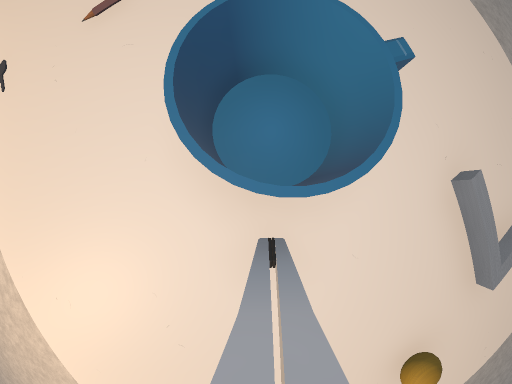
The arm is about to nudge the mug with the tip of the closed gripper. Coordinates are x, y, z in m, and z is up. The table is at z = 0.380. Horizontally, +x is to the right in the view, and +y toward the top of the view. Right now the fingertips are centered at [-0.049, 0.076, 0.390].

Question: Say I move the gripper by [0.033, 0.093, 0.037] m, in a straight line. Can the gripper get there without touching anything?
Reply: No
